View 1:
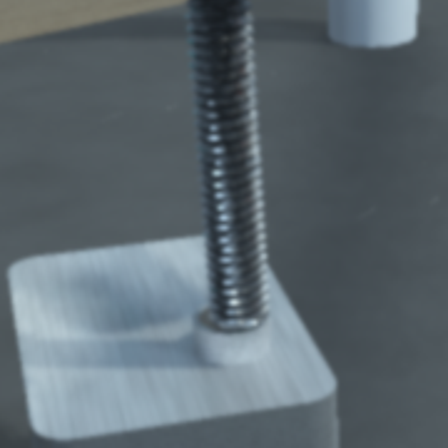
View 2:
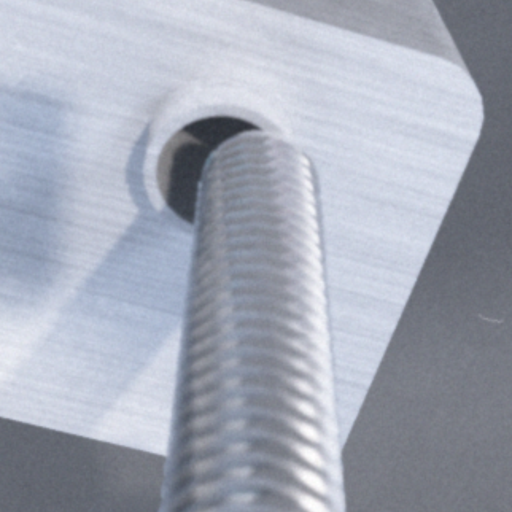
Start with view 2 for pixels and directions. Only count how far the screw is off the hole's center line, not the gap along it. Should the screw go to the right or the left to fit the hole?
It should go to the left.
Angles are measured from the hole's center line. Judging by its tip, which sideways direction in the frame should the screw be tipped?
Left
